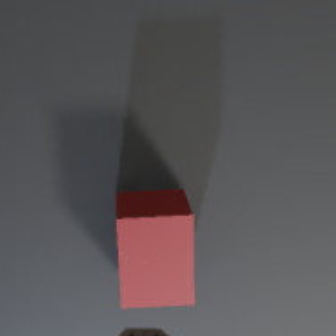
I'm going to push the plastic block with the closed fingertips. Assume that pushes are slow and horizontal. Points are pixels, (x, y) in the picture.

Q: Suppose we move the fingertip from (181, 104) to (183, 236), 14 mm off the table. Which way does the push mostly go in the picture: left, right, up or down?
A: down

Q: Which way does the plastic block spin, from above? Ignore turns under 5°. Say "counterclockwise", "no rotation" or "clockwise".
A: clockwise
